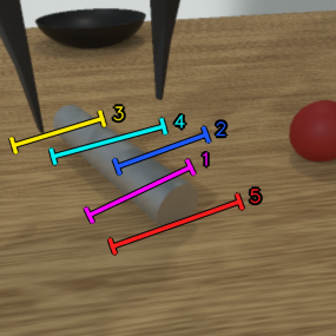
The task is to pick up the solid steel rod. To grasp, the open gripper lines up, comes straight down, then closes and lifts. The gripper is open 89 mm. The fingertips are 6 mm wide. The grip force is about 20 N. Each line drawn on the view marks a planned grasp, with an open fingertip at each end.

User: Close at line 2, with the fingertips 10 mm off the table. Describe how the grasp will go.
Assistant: A finger hits the solid steel rod on the way in.
